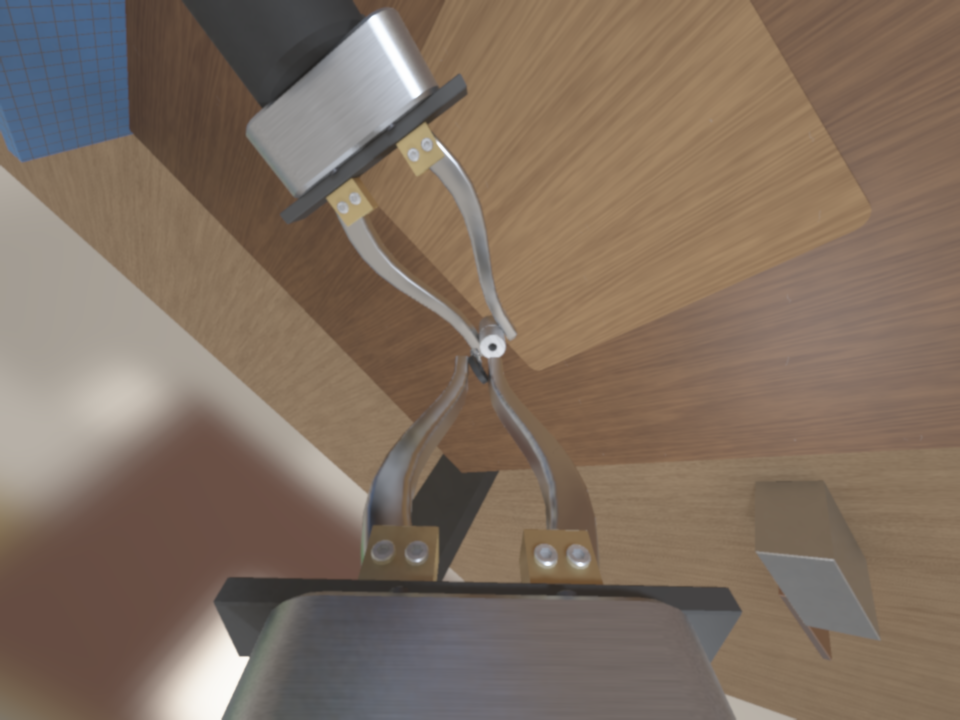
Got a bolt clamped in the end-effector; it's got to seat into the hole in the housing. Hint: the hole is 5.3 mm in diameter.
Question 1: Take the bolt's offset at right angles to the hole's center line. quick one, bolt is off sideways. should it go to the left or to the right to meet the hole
to the right
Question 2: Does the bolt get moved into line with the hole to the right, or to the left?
right
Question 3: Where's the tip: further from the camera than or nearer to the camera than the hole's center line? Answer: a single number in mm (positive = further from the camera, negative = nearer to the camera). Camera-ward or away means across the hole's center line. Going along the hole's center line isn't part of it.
-0.5
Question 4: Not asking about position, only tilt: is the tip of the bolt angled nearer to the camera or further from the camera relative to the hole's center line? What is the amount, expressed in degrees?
Further, 4.1°
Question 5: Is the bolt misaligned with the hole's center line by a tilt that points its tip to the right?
No
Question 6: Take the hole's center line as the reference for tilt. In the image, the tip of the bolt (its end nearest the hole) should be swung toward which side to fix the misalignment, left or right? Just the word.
right
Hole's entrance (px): (492, 347)
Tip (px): (474, 351)
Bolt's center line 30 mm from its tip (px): (479, 374)
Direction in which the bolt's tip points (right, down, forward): [-0.09, -0.39, 0.92]
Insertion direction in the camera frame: [-0.01, -0.46, 0.89]
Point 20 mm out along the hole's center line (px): (494, 363)
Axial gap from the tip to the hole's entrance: 5.9 mm
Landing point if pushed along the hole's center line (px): (474, 347)
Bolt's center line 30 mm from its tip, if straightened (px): (474, 378)
